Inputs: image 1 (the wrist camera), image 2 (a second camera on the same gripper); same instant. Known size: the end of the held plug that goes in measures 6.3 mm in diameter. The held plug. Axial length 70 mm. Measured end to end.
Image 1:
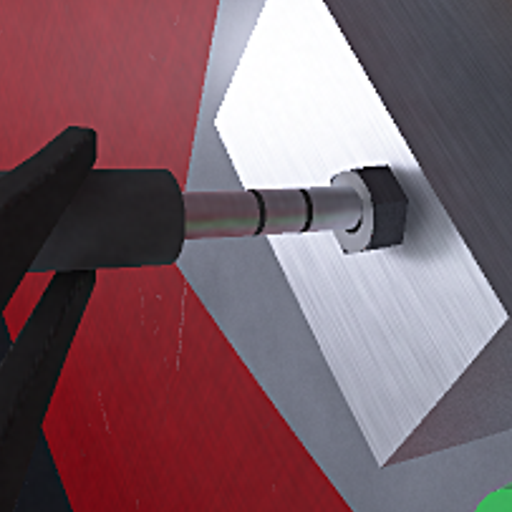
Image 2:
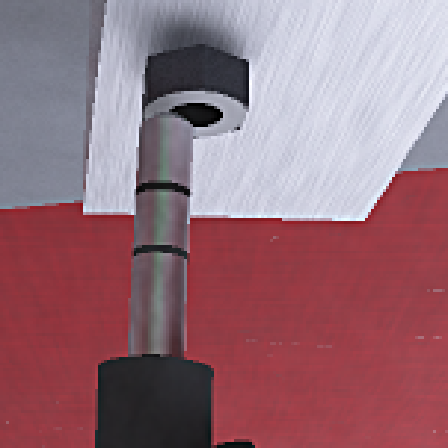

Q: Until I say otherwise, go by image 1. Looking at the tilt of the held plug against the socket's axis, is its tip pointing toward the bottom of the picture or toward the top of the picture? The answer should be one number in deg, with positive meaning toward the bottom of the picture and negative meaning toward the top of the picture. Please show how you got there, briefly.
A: Tip at [353, 206]
30 mm back along its center line: [164, 216]
If it were straight, that would be at [163, 228]
The difference has a component of 11.7 px toward the top of the picture
At about 7.6 px/mm, that's 11.7 / 7.6 = 1.5 mm
Its back end leans asin(1.5 / 30) = 3° that way, so its tip points toward the bottom of the picture
Answer: 3

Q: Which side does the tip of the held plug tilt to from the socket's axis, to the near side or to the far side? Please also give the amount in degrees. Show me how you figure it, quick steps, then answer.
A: If it were straight, the held plug would be seen about 57° from end-on
It's seen about 56° from end-on
Its back end leans 57 - 56 = 1° to the near side, so its tip points to the far side
Answer: 1° to the far side

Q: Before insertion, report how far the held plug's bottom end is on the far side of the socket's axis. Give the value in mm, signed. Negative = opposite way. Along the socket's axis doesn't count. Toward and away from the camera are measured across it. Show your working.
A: Image 1: tip at [353, 206], socket at [350, 211]
Image 2: tip at [167, 120], socket at [195, 114]
Let g be the gap along the axis, d the offset away from image 1's camera, and s the offset downward in image 1
s ≈ -0.6 mm
In image 1 it looks -0.6 mm out along the axis: 0.84 g + 0.54 d = -0.6
In image 2 it looks -3.3 mm across the axis (right is positive): 0.75 d + 0.66 s = -3.3
Solving: g = 1.8 mm, d = -3.9 mm
Answer: -3.9

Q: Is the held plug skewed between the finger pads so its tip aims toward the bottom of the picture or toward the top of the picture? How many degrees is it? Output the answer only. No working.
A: 6° down
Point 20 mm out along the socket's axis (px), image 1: [230, 226]
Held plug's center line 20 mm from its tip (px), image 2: [158, 282]
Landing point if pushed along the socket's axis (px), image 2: [167, 107]
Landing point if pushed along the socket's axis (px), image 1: [363, 205]

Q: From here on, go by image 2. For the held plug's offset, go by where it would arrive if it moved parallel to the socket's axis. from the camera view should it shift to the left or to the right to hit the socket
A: to the right

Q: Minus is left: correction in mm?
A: 3.3 mm
